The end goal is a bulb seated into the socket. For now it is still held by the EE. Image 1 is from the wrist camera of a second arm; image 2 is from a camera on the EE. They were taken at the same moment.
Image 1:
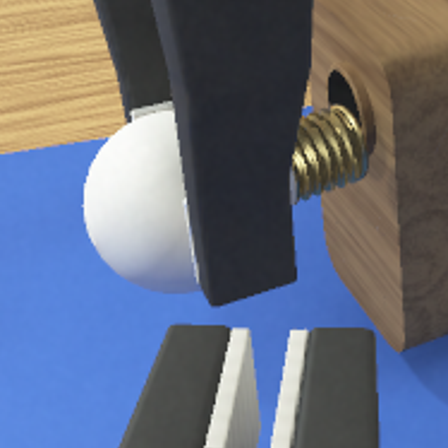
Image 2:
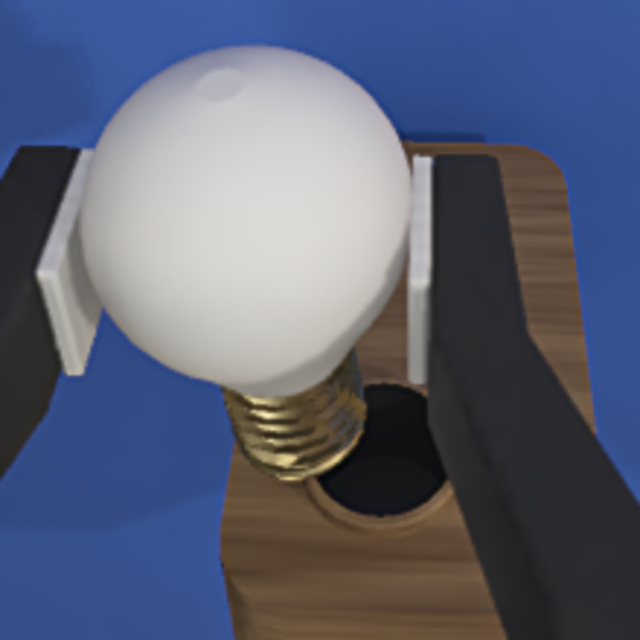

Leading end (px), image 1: (350, 141)
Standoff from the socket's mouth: 3.2 mm
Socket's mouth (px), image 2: (382, 446)
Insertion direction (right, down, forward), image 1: [0.89, -0.26, 0.38]

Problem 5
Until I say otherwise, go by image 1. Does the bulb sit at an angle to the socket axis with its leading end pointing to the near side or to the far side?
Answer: Far side
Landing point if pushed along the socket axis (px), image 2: (302, 436)
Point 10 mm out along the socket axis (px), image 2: (381, 399)
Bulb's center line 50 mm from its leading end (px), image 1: (118, 222)
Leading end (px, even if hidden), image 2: (301, 421)
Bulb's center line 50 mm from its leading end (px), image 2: (230, 125)

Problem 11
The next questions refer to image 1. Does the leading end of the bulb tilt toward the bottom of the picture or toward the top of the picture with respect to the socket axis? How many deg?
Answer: Up, 3°
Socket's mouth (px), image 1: (344, 112)

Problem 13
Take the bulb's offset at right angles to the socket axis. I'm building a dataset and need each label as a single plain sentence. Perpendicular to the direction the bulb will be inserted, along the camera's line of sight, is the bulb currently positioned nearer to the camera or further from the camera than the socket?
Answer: It is positioned nearer to the camera.
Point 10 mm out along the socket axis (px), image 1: (301, 123)
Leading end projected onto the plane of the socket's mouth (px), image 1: (364, 137)
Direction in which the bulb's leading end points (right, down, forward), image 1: [0.84, -0.30, 0.44]

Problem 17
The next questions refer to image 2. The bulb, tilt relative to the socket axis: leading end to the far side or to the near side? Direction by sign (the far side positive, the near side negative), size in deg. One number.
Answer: -1
